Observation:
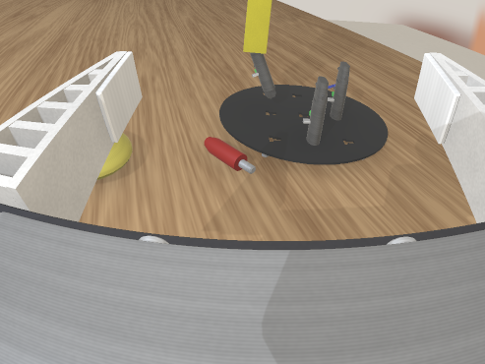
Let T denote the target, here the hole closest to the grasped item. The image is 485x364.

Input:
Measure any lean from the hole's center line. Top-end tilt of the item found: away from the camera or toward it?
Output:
The top end is tilted 7° away from the camera.
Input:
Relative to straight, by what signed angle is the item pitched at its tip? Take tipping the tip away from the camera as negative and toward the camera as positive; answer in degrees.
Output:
+7°
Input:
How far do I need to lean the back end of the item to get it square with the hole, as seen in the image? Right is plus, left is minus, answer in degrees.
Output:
25°
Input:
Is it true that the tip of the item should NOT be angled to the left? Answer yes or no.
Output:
no
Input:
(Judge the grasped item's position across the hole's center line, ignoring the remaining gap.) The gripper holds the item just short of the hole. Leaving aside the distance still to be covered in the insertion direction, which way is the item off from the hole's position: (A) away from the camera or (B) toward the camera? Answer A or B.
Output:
A
